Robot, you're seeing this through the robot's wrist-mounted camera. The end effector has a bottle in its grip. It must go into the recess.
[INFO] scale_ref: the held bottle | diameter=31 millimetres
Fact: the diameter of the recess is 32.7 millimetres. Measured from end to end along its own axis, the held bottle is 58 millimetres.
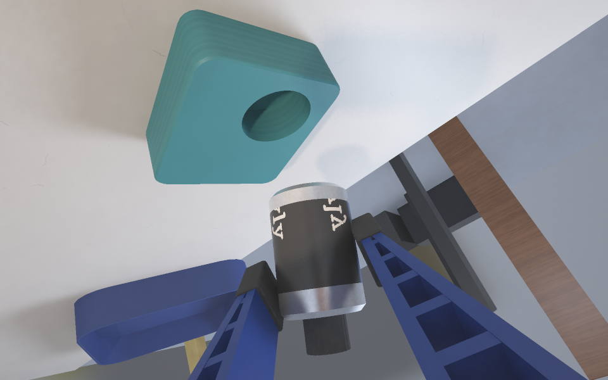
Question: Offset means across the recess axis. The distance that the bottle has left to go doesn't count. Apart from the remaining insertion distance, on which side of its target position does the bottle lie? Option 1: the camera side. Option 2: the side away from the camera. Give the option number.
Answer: 1
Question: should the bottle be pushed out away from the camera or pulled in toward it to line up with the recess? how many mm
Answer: pushed out away from the camera, 2.0 mm
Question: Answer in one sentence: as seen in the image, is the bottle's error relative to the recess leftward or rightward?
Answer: Its error is leftward.
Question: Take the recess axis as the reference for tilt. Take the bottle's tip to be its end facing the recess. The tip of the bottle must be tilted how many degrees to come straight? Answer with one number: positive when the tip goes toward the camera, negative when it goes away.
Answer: -8°
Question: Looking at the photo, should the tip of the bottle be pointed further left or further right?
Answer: It should be pointed further left.
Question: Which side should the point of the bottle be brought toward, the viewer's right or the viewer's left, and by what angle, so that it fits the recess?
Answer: The viewer's left, 15°
